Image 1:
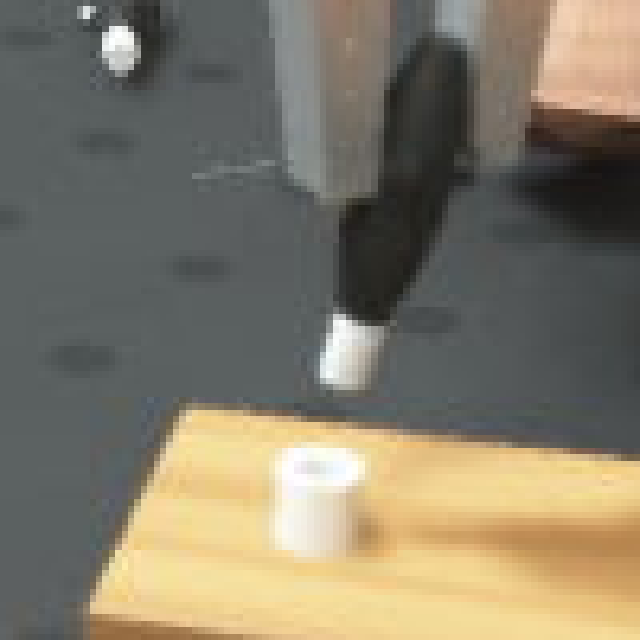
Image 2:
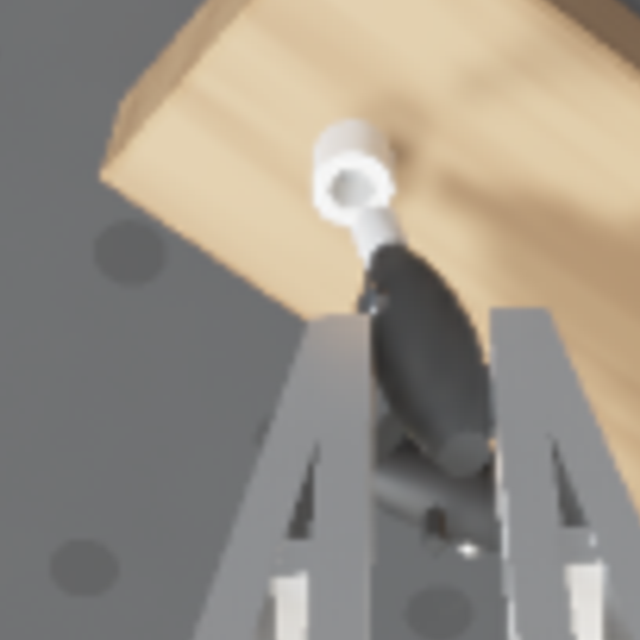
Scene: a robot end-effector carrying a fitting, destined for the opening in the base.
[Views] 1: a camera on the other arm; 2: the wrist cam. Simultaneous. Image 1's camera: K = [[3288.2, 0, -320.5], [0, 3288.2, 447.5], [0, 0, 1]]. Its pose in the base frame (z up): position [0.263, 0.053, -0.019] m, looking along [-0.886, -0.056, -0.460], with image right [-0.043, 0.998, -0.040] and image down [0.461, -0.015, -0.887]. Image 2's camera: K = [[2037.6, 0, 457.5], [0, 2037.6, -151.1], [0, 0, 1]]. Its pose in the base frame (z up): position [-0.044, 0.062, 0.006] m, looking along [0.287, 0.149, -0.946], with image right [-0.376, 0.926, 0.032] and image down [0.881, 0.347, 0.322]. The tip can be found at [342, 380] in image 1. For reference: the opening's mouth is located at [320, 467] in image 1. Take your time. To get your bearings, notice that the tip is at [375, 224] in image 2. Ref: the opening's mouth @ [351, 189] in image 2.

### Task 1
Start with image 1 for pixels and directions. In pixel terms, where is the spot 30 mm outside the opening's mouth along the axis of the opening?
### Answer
[340, 112]
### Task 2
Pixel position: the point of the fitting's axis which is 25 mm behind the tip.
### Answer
[431, 83]
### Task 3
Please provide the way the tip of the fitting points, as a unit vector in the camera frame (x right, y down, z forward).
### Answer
[-0.18, 0.88, 0.43]
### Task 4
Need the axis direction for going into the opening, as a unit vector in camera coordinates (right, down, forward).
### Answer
[0.04, 0.89, 0.46]
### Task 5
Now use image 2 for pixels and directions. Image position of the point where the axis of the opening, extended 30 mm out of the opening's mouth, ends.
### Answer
[343, 403]
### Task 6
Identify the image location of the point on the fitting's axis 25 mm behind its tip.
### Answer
[453, 421]
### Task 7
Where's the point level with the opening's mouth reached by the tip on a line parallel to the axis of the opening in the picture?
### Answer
[375, 181]
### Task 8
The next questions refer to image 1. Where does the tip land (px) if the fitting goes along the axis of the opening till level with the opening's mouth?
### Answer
[338, 459]
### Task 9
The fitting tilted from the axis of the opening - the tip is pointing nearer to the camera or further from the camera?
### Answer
Nearer
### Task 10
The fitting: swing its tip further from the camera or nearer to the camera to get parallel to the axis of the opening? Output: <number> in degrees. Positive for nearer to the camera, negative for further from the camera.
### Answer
-4
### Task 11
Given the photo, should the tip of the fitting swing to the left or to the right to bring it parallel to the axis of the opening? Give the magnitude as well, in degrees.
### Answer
Right, 12 deg
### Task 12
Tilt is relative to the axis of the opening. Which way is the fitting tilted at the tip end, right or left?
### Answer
Left
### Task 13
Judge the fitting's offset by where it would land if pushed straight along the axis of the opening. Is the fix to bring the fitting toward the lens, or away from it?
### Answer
Toward the lens, 1.6 mm.
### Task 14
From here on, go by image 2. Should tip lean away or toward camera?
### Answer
away
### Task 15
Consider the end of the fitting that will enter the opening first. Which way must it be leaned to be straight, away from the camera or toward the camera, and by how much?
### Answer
Away from the camera, 3°
